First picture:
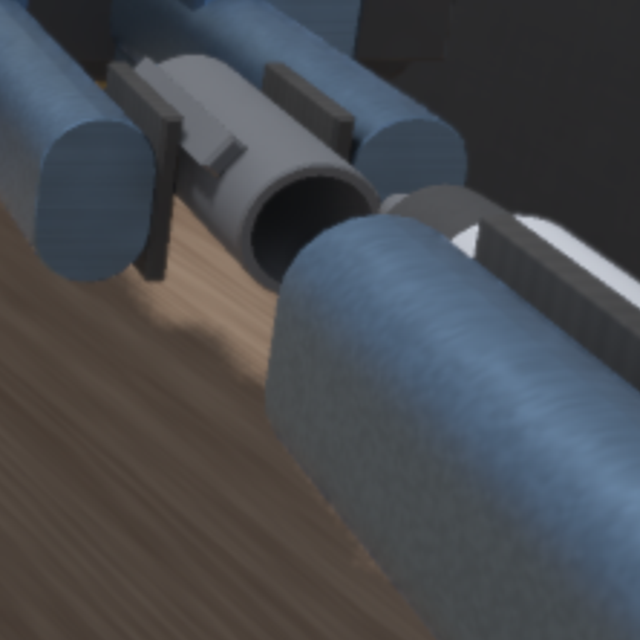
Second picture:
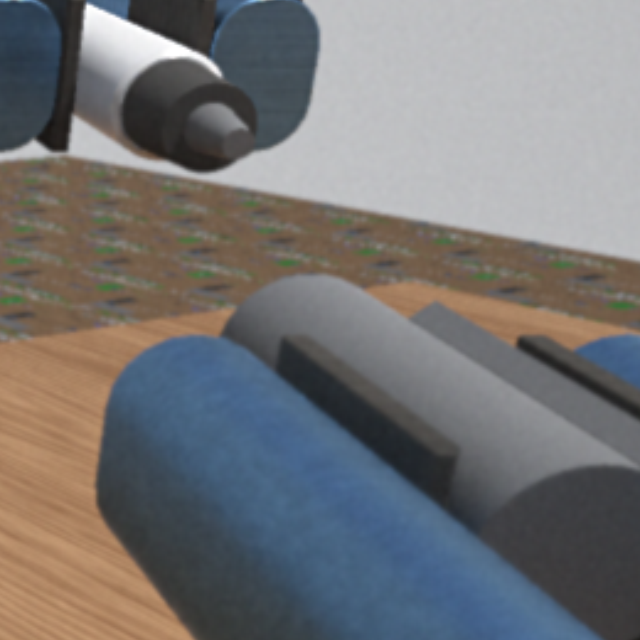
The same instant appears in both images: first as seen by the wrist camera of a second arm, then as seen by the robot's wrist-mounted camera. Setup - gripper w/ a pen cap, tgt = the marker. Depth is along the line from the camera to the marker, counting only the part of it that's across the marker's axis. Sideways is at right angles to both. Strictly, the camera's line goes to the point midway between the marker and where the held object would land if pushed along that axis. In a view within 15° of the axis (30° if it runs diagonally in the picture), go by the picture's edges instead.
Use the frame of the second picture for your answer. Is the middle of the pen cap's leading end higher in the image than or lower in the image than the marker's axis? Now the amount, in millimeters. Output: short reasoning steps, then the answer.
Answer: Leading end at (296, 350), marker at (238, 144)
Gap along the axis ≈ 23.8 mm
Pushed straight on, it lands at (175, 258)
Its miss has a component of 130.7 px down in the image
Scale that way ≈ 10.14 px/mm
Offset = 130.7 / 10.14 = 12.9 mm
So: 12.9 mm lower
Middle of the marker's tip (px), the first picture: (398, 211)
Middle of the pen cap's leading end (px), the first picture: (312, 232)
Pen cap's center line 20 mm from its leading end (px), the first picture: (234, 159)
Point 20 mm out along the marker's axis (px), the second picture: (349, 204)
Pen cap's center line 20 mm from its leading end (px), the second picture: (437, 458)
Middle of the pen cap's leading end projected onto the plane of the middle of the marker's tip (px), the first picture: (431, 344)
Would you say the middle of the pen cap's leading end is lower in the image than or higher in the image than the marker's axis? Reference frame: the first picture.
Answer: Lower
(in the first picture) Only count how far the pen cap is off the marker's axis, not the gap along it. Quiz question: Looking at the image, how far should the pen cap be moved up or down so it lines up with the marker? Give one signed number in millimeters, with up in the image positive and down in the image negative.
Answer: +6.4 mm
